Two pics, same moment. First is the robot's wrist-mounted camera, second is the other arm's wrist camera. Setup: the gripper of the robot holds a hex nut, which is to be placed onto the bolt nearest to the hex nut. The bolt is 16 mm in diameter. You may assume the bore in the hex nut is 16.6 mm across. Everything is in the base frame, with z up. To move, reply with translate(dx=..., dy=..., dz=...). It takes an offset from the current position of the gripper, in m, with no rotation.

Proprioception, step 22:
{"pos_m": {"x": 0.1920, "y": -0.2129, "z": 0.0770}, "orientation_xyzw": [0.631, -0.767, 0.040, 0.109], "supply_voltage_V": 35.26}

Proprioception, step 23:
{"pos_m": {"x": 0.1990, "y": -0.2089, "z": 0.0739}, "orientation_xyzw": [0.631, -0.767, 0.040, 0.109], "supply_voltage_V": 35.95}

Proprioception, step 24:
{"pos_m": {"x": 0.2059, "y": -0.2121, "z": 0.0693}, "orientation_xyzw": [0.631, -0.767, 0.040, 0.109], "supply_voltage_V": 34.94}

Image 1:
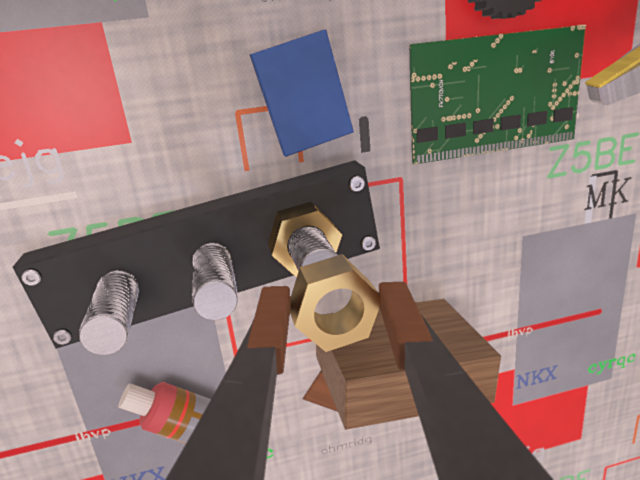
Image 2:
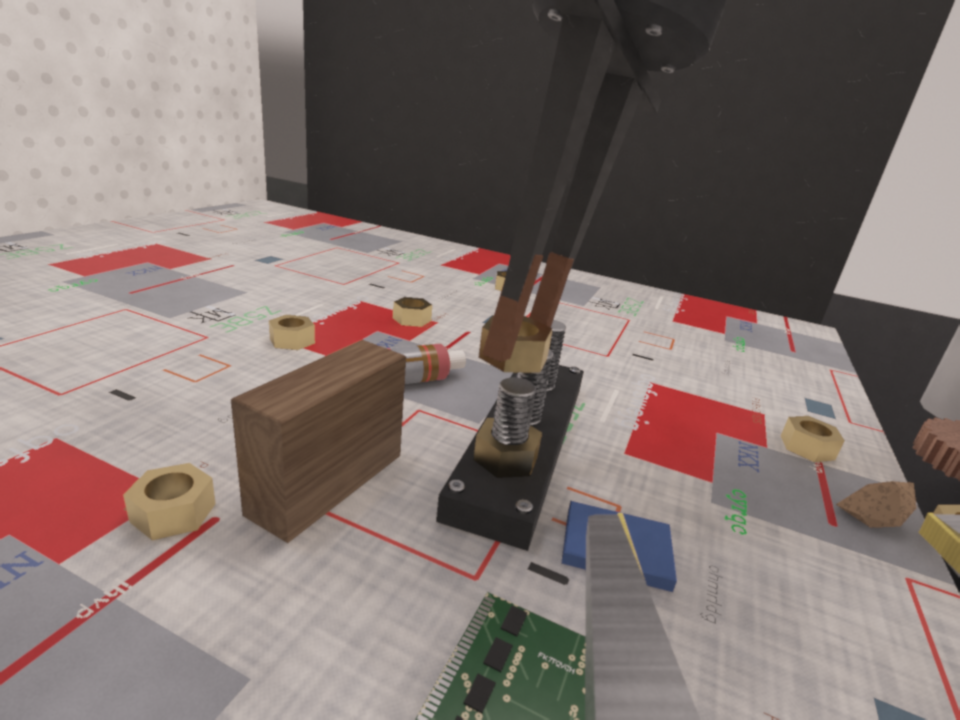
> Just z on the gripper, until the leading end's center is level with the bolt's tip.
translate(dx=0.0000, dy=0.0000, dz=-0.0113)
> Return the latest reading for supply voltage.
34.94 V
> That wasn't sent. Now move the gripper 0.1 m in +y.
translate(dx=0.0000, dy=0.1000, dz=0.0000)
